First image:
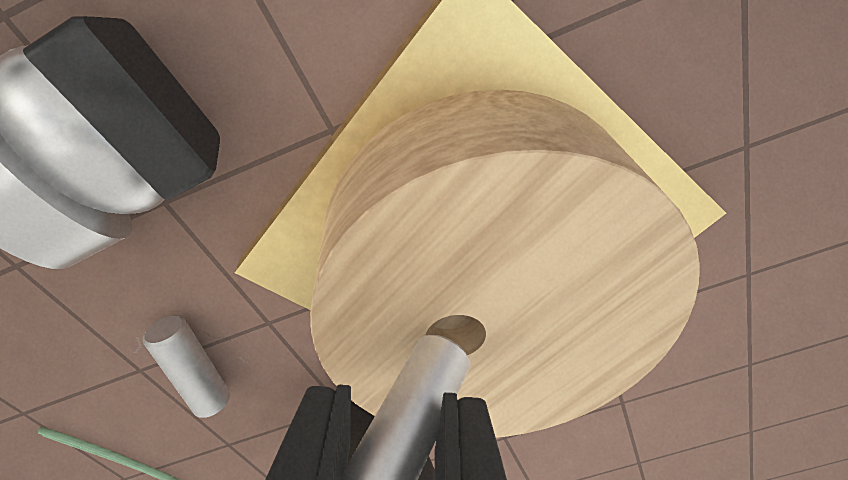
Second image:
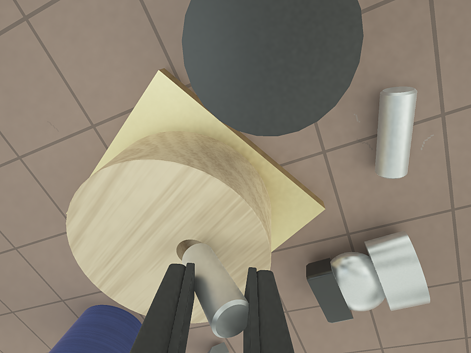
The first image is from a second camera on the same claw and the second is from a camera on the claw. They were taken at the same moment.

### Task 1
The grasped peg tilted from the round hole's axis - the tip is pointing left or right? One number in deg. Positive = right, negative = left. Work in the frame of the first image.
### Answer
31
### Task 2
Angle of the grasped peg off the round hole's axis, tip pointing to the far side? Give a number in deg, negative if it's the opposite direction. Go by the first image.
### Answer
-7
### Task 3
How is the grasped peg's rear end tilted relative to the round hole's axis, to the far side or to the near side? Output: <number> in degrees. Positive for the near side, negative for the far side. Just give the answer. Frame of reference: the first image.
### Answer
-7
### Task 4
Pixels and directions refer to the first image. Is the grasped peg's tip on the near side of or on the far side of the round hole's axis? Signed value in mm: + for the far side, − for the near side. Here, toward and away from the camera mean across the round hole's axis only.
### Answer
0.6
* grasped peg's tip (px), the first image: (445, 351)
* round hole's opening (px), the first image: (455, 337)
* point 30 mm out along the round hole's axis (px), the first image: (479, 475)
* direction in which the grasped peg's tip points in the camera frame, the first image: [0.44, -0.65, 0.63]
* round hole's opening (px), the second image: (192, 252)
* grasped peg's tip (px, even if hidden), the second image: (197, 256)
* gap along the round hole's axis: 2.8 mm
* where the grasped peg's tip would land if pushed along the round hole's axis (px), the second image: (199, 251)
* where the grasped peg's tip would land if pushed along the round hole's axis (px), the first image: (443, 340)
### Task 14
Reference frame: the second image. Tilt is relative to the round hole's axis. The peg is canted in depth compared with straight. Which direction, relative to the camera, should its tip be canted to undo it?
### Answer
Toward the camera
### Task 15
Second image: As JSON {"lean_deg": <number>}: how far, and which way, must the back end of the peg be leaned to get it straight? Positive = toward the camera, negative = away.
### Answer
{"lean_deg": -21}
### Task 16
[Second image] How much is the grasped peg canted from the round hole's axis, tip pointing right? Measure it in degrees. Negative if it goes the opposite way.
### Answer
-25
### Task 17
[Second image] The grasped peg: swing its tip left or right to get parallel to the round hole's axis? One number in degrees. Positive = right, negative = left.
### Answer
25
